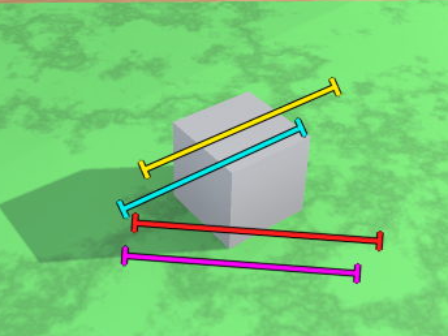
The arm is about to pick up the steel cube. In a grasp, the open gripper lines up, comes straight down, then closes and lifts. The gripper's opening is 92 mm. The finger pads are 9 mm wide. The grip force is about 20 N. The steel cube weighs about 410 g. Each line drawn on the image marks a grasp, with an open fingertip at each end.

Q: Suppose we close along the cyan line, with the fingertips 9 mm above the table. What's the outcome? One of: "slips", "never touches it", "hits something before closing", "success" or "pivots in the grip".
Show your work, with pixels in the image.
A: Open fingertips: [122, 209] and [301, 127]
Way in: clear.
The fingers overlap it by 28 mm from their tips.
Width at the pads: 36 mm
Once gripped, the pads press on it head-on.
Weight: about 410 g
Center of mass: [239, 167], 17 mm horizontally from the middle of where it's gripped
The pads can hold that.
Answer: success
